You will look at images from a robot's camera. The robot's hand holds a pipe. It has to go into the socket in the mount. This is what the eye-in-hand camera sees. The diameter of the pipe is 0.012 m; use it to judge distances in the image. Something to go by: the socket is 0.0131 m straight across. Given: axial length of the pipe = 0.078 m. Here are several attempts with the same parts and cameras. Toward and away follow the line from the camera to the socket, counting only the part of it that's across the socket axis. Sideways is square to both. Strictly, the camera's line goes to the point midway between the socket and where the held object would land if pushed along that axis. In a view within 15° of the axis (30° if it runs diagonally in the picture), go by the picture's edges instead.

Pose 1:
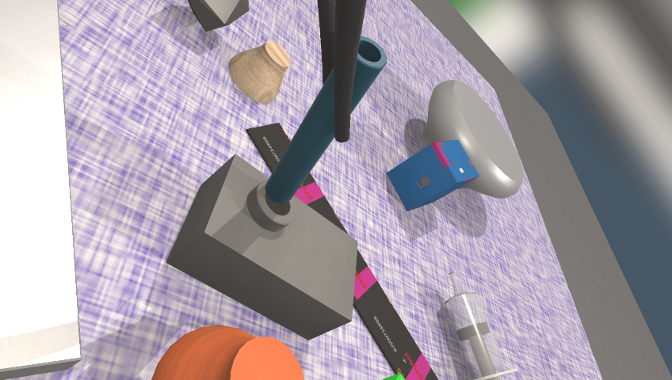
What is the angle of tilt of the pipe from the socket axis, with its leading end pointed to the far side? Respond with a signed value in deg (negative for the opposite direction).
17
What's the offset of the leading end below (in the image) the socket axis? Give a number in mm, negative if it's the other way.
-3
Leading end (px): [279, 190]
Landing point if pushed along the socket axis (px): [274, 193]

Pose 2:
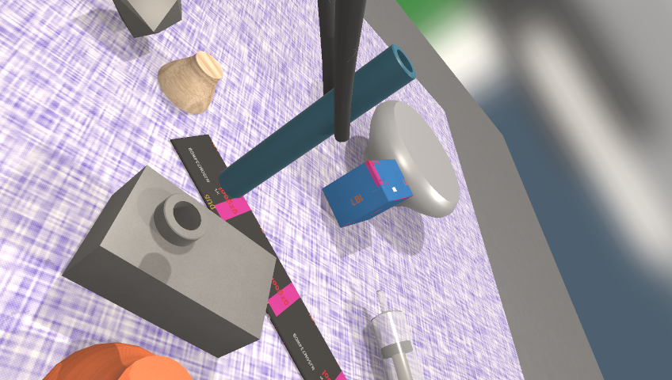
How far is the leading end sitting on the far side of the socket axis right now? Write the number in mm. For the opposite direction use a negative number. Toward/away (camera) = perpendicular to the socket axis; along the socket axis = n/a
0
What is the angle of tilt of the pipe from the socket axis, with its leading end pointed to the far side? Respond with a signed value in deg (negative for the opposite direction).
0
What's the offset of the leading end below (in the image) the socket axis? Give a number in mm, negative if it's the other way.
0
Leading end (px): [231, 184]
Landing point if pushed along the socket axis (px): [187, 215]

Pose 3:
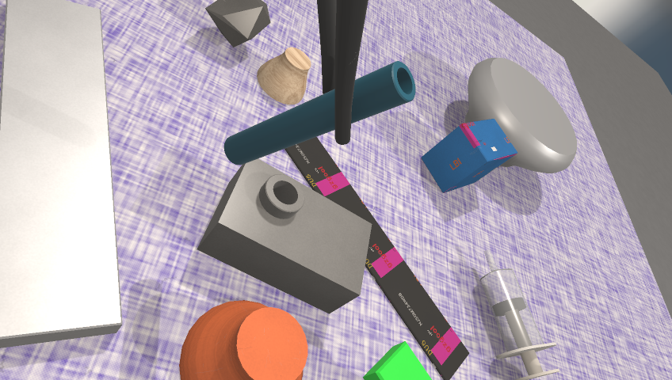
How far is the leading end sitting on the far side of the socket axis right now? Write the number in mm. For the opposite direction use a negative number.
-21
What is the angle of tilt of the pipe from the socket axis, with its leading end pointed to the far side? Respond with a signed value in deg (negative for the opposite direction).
5
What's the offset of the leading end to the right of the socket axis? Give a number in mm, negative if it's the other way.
-27
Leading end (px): [236, 150]
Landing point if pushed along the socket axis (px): [215, 181]

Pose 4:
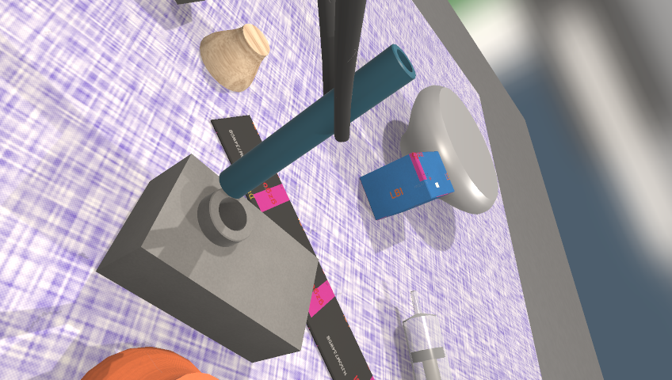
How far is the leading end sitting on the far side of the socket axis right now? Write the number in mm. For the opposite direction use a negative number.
6
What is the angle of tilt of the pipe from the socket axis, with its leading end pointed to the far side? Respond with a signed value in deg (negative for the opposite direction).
-3
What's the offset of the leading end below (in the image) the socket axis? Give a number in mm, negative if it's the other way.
-10
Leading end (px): [232, 184]
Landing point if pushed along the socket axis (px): [230, 185]

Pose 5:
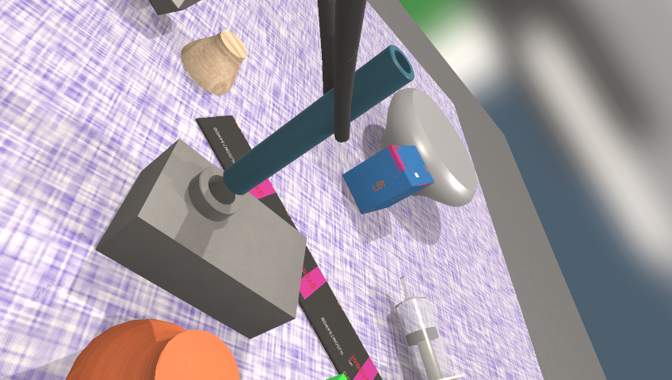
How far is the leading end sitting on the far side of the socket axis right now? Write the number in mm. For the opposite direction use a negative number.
0
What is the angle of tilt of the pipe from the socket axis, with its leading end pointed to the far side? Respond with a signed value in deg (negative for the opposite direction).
4
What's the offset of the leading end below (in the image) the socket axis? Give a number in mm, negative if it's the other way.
0
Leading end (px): [236, 180]
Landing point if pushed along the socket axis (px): [222, 190]

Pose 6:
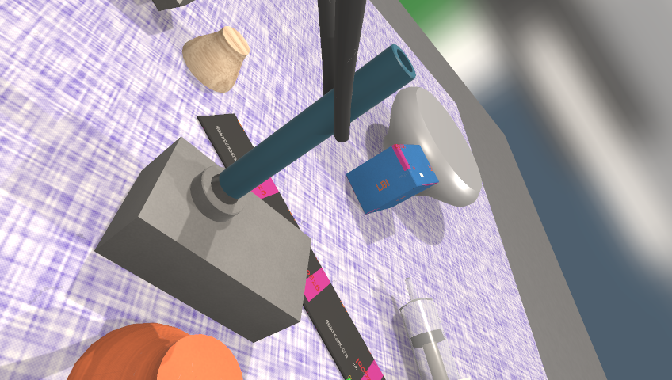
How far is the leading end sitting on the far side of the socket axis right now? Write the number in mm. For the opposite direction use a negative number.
0
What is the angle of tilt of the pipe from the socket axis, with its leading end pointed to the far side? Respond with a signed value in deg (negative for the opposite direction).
0
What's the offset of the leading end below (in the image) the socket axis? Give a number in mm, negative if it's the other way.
0
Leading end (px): [232, 184]
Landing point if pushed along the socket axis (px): [225, 189]

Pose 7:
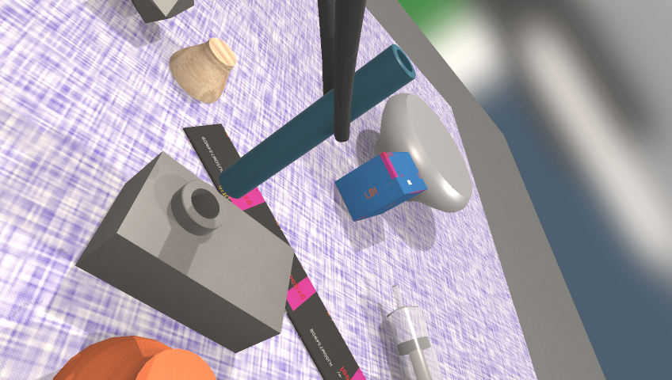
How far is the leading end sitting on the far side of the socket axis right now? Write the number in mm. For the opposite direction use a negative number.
2
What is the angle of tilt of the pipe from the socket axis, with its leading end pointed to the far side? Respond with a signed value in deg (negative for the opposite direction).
0
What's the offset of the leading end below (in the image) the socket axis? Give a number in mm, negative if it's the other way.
0
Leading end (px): [232, 184]
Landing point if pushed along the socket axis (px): [208, 200]

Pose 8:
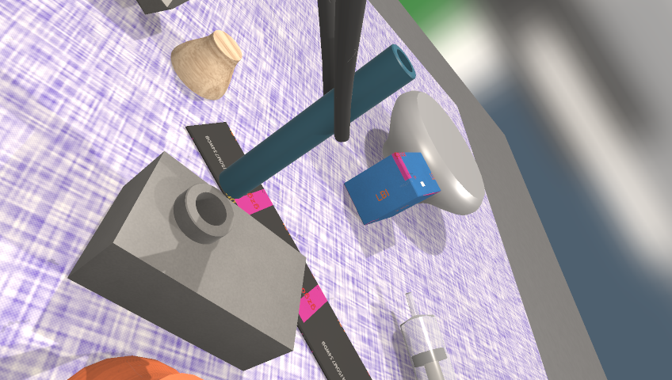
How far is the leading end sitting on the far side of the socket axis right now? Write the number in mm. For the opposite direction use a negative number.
14
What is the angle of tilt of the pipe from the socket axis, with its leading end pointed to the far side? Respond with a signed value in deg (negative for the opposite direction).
0
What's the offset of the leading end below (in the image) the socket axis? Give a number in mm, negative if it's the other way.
-3
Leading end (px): [232, 184]
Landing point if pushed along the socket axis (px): [228, 187]
